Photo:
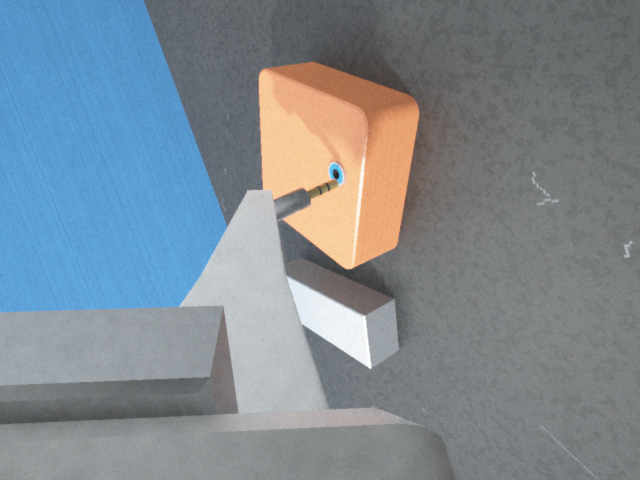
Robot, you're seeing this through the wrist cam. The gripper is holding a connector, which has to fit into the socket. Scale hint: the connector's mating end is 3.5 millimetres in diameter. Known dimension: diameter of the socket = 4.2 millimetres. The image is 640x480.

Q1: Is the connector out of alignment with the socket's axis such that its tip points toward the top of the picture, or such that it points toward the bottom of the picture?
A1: up
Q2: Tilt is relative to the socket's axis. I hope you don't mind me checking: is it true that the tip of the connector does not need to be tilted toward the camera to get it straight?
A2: Yes
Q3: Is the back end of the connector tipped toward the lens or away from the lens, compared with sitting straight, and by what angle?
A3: Away from the lens, 5°
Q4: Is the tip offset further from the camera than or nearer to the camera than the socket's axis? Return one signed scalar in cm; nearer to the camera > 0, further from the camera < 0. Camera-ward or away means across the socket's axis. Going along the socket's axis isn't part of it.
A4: +0.6
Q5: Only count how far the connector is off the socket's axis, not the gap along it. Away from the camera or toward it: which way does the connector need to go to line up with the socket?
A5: away
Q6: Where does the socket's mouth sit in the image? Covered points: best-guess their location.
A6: (335, 174)
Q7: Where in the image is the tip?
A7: (336, 182)
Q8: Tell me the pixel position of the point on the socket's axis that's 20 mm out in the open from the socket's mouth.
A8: (292, 188)
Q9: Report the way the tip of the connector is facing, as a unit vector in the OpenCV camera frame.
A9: [0.80, -0.41, 0.43]
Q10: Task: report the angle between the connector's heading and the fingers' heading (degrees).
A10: 58°
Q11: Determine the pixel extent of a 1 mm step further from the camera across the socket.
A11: 1.6
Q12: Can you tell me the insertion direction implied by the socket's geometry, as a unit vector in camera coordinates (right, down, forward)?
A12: [0.79, -0.32, 0.52]
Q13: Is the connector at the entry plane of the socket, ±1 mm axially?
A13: no
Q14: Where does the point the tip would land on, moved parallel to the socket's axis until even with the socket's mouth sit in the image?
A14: (348, 178)
